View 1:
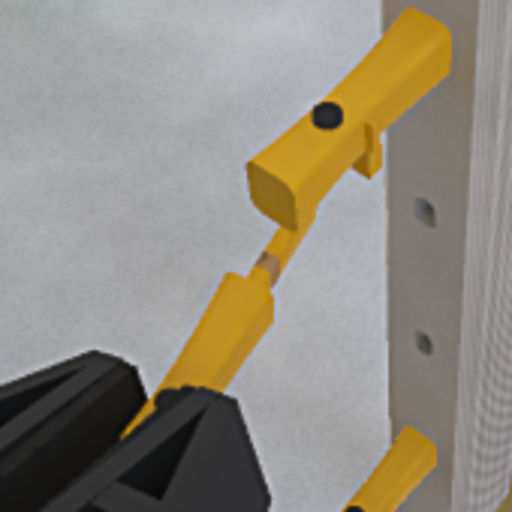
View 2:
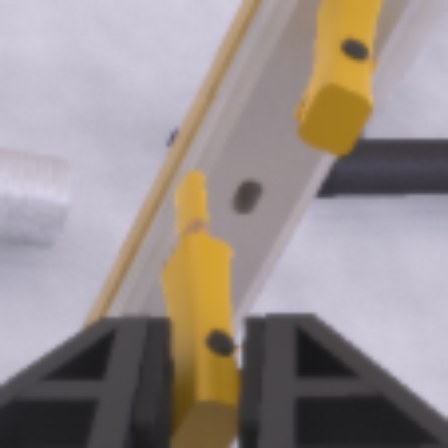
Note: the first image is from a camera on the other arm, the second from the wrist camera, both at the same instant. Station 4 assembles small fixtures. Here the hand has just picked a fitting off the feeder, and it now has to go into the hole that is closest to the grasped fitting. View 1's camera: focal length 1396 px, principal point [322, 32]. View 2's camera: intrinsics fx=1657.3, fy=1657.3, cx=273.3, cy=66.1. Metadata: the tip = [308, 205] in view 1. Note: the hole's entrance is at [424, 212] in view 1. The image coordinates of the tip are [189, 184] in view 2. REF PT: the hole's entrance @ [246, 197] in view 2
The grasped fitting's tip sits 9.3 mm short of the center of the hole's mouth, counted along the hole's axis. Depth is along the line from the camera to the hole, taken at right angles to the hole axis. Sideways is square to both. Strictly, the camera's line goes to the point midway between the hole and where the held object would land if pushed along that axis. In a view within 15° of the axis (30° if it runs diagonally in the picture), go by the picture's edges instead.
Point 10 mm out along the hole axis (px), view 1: [364, 279]
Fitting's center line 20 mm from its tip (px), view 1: [204, 368]
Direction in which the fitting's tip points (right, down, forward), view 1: [0.46, -0.66, 0.59]
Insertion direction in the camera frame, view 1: [0.63, -0.59, 0.50]
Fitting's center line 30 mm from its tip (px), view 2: [207, 404]
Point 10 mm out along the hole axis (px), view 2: [235, 254]
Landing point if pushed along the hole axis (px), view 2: [201, 134]
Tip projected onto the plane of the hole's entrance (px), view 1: [366, 146]

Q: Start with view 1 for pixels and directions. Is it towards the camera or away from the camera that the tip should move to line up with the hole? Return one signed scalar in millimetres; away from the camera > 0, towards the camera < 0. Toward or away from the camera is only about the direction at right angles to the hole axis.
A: 1.8

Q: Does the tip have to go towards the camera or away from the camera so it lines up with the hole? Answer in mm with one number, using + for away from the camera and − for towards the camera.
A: 1.8

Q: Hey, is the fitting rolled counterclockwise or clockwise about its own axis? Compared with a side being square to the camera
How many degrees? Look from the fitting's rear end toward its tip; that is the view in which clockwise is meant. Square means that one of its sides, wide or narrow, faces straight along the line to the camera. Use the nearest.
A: Hard to tell from this view: somewhere between 11° counterclockwise and 44° counterclockwise. I'd look again from closer, or from another side.

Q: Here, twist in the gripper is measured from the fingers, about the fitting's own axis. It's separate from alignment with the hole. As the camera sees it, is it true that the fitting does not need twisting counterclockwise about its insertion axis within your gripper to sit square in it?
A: No

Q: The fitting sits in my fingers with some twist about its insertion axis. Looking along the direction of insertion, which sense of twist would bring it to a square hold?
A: Counterclockwise

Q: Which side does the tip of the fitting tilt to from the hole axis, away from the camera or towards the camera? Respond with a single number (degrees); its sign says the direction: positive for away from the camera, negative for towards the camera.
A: 6

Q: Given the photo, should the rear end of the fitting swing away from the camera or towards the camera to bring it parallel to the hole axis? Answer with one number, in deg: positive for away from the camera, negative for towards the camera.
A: 6

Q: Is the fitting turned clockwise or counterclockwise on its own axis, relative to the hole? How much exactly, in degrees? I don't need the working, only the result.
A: Clockwise, 4°

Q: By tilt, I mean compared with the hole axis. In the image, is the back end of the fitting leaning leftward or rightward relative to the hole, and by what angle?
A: Rightward, 10°

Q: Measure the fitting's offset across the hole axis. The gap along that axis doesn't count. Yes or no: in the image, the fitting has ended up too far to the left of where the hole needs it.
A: Yes

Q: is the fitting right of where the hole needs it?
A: no
